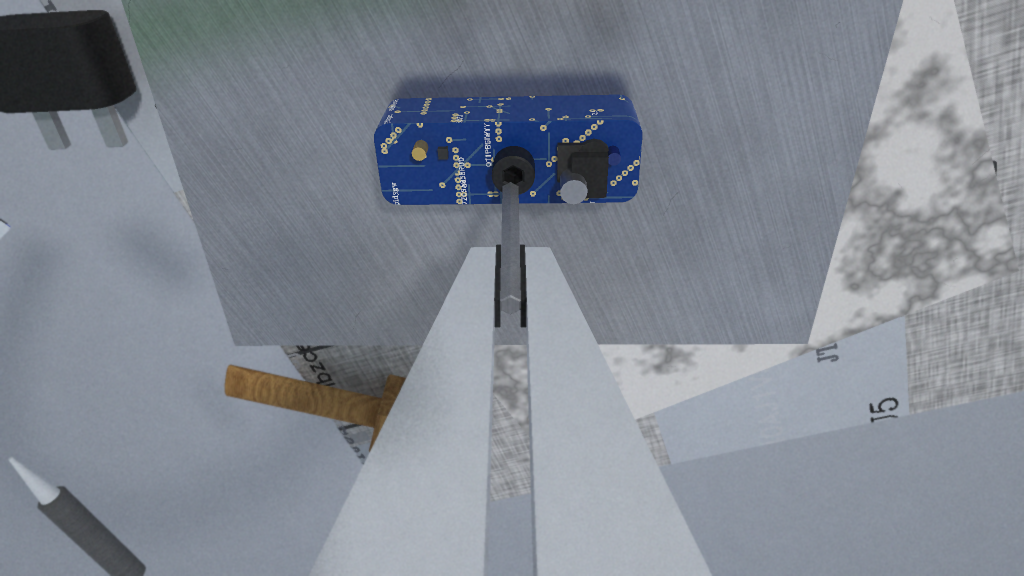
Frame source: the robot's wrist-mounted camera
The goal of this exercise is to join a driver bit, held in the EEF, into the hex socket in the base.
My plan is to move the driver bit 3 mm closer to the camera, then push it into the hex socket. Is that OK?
Yes. It's already straight, so go ahead.
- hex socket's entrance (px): [513, 176]
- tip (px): [510, 189]
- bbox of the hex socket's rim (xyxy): [504, 167, 522, 185]
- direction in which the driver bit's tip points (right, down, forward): [0.00, -0.56, 0.83]
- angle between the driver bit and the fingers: 0°
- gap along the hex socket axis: 0 mm
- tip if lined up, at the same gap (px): [513, 177]
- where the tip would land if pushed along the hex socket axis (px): [510, 189]
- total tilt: 2°
